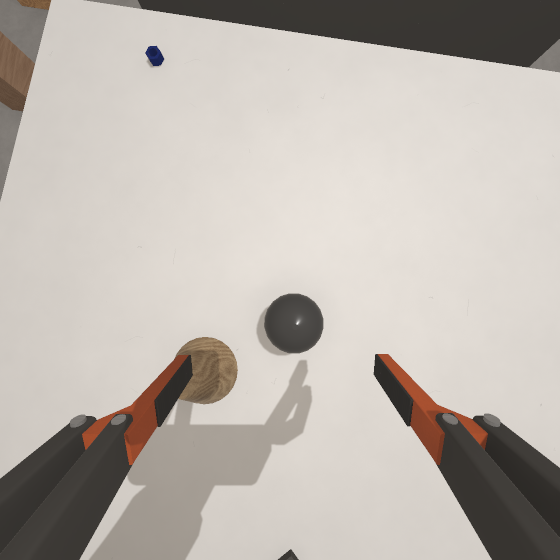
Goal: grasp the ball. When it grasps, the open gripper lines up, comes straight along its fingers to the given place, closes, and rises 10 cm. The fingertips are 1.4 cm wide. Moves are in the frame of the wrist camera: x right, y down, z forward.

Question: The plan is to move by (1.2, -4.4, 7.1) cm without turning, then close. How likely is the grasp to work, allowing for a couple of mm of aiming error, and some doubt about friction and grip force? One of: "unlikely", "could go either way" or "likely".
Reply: unlikely

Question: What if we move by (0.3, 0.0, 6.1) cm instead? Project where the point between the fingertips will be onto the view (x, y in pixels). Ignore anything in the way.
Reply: (285, 338)

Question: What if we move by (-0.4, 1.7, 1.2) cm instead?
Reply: (276, 384)

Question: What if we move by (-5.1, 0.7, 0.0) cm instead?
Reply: (196, 376)

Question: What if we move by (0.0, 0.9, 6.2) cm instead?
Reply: (281, 348)

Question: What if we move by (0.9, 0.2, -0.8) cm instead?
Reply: (299, 374)

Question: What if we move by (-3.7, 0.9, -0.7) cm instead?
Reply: (216, 384)

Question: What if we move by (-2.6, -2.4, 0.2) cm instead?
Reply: (240, 323)
